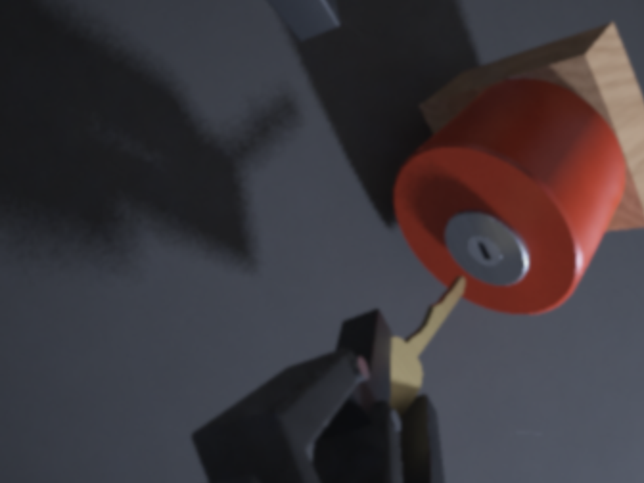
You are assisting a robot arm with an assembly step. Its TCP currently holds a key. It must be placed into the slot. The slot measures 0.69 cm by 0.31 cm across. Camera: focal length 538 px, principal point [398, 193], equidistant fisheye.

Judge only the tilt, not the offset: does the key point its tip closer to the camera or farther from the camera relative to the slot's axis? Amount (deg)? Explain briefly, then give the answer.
If it were straight, the key would be seen about 54° from end-on
It's seen about 57° from end-on
Its rear end leans 57 - 54 = 3° farther from the camera, so its tip points closer to the camera
Answer: 3 degrees closer
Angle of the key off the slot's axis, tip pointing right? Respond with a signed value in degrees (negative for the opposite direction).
-2
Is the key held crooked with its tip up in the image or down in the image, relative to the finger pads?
up
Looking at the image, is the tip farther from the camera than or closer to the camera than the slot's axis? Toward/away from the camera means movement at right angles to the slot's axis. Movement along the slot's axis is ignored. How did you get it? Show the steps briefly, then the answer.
Tip at [461, 278], slot at [483, 251]
Gap along the axis ≈ 10.8 mm
Pushed straight in, it lands at [477, 257]
Its miss has a component of 8.9 px farther from the camera
Scale that way ≈ 1.94 px/mm
Offset = 8.9 / 1.94 = 4.6 mm
Answer: farther
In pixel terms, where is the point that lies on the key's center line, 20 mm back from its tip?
[428, 323]
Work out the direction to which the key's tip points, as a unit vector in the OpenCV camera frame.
[0.55, -0.60, 0.58]
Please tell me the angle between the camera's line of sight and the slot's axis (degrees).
50
